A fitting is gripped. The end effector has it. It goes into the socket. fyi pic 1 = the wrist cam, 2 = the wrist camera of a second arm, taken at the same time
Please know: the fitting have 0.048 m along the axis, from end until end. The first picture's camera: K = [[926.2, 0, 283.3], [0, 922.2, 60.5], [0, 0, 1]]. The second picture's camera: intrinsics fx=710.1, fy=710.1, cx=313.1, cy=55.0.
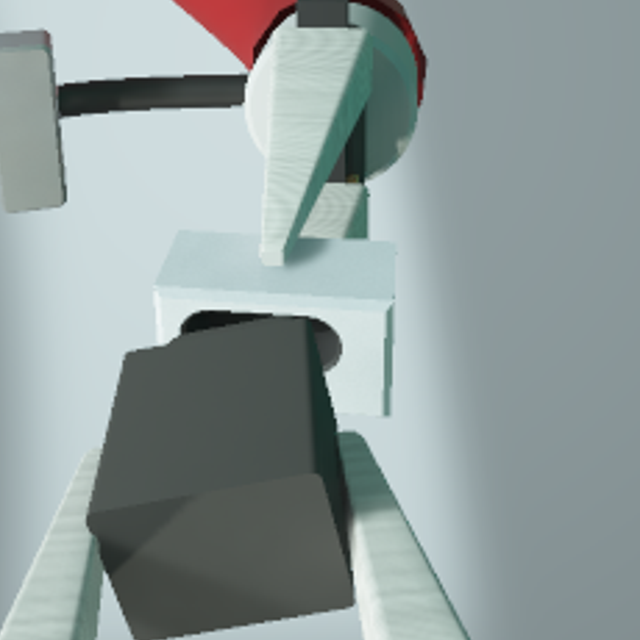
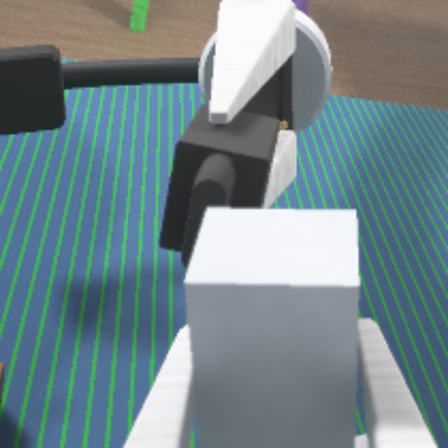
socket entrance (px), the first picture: (259, 342)
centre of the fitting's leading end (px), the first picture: (236, 343)
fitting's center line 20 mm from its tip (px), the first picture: (231, 419)
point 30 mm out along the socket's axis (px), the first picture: (235, 442)
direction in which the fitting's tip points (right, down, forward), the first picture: [-0.01, -0.36, 0.93]
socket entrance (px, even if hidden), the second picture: (267, 294)
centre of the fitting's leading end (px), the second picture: (203, 227)
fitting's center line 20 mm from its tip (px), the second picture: (216, 195)
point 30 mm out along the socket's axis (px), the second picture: (278, 217)
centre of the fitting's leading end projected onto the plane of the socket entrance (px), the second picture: (183, 292)
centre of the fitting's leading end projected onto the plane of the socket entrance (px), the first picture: (256, 269)
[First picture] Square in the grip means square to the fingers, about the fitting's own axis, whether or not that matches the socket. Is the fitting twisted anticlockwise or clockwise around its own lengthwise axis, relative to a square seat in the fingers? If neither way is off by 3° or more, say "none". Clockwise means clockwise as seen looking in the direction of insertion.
anticlockwise
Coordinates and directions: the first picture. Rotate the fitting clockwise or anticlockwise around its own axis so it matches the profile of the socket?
clockwise
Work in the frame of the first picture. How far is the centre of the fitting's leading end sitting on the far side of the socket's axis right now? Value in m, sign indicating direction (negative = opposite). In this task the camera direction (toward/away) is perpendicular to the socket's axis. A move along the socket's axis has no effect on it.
-0.0186
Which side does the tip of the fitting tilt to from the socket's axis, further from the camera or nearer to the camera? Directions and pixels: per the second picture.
nearer
